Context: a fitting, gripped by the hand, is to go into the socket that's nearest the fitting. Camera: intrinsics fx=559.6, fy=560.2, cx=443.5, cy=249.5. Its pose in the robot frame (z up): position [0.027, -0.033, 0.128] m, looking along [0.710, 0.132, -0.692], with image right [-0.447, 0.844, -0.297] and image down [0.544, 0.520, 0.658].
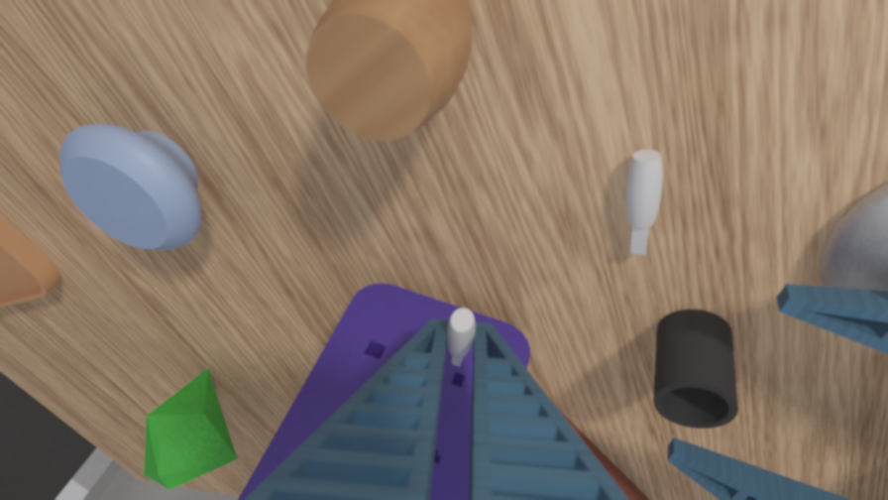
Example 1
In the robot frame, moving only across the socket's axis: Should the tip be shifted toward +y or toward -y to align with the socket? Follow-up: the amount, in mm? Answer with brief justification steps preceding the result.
Move to the right ≈ 1.8 mm, along [-0.34, 0.94, -0.05]
Move away from the viewer ≈ -0.9 mm, along [0.02, -0.05, -1.00]
y: 1.8 × 0.94 + -0.9 × -0.05 = 1.7 mm
Answer: 1.7 mm +y
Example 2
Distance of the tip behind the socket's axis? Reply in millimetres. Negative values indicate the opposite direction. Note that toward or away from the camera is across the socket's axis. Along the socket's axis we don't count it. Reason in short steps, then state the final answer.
Tip at (457, 359), socket at (458, 378)
Gap along the axis ≈ 8.9 mm
Pushed straight in, it lands at (453, 374)
Its miss has a component of 2.5 px away from the viewer
Scale that way ≈ 2.78 px/mm
Offset = 2.5 / 2.78 = 0.9 mm
Answer: 0.9
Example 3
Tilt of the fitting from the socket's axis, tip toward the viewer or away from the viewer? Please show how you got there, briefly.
If it were straight, the fitting would be seen about 34° from end-on
It's seen about 18° from end-on
Its back end leans 34 - 18 = 16° toward the viewer, so its tip points away from the viewer
Answer: Away
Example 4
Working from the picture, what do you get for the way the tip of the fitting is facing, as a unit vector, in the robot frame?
[0.89, 0.36, -0.28]
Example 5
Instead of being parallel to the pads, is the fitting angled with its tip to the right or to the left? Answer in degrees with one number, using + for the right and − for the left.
-1
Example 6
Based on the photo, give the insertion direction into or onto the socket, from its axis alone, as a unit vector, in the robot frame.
[0.94, 0.34, 0.00]
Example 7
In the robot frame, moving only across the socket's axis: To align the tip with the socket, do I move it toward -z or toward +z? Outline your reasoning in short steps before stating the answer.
Move to the right ≈ 1.8 mm, along [-0.34, 0.94, -0.05]
Move away from the viewer ≈ -0.9 mm, along [0.02, -0.05, -1.00]
z: 1.8 × -0.05 + -0.9 × -1.0 = 0.8 mm
Answer: +z
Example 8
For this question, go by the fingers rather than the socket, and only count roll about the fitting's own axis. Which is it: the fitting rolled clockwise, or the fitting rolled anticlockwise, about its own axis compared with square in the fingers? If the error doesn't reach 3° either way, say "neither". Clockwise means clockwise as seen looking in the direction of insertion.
Clockwise
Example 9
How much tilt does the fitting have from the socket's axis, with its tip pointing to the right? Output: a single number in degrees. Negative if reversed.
3
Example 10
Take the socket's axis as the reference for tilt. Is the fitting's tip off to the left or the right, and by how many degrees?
The right, 3°
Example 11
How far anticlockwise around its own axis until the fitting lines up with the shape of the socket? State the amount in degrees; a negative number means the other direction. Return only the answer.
1
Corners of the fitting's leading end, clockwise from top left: (456, 351), (464, 354), (459, 366), (451, 364)
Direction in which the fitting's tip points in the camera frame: [-0.01, 0.48, 0.87]
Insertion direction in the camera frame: [-0.13, 0.69, 0.71]
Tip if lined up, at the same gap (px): (463, 363)
